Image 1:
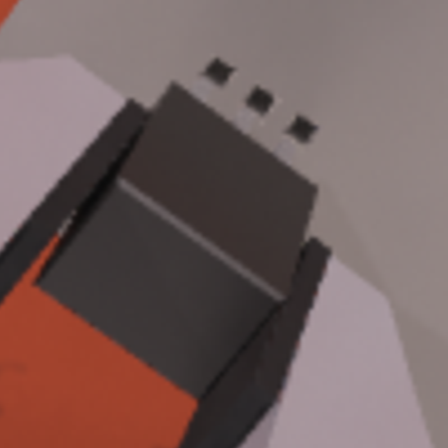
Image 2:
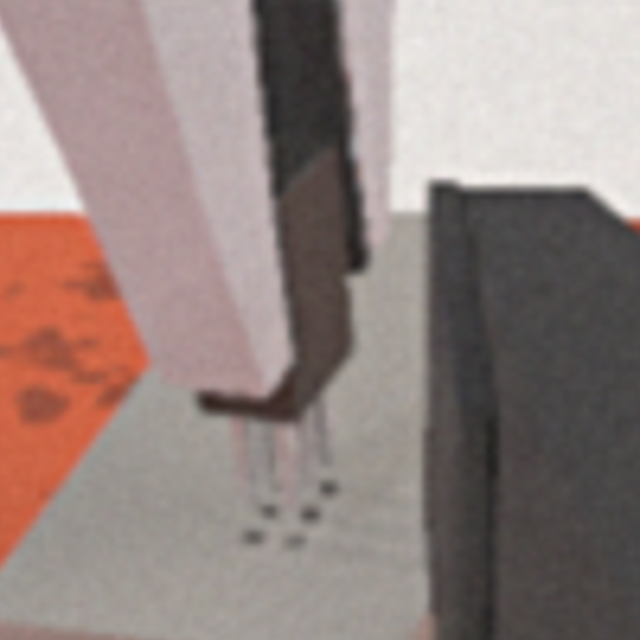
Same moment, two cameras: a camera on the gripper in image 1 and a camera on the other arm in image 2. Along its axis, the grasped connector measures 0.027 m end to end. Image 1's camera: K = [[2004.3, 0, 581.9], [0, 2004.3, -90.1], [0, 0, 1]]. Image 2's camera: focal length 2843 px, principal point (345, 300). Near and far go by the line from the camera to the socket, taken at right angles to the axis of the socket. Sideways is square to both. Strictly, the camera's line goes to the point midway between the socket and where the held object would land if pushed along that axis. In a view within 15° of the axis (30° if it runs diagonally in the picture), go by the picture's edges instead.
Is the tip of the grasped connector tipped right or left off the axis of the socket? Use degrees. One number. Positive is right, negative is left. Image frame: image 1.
-2
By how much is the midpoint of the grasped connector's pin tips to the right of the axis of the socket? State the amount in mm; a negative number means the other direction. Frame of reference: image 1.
0
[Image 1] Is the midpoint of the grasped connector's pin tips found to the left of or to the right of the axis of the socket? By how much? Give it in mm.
0 mm
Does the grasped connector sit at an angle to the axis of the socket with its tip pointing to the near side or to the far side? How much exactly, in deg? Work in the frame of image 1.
Near side, 1 degree
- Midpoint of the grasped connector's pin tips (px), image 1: (229, 136)
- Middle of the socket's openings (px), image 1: (245, 122)
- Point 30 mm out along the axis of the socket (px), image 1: (156, 276)
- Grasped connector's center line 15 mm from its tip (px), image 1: (193, 216)
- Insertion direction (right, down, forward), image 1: [0.00, -0.18, 0.98]
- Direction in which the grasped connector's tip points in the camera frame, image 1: [-0.03, -0.21, 0.98]
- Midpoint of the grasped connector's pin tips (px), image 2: (288, 482)
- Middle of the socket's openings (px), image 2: (289, 511)
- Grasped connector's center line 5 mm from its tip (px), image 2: (282, 426)
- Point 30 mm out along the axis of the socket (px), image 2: (238, 164)
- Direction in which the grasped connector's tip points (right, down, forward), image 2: [0.08, 0.88, 0.46]
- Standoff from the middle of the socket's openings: 3 mm
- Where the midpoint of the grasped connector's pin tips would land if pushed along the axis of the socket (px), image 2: (293, 514)
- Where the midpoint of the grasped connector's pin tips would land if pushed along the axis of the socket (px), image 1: (236, 123)
